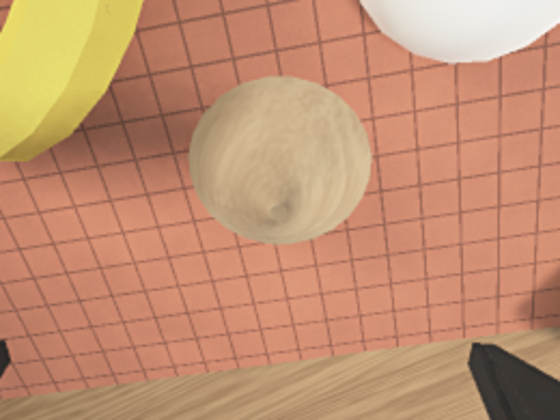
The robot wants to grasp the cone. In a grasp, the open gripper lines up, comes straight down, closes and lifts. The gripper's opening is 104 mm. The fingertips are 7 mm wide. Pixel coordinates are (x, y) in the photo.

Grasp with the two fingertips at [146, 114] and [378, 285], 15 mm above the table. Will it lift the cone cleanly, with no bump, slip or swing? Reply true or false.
false
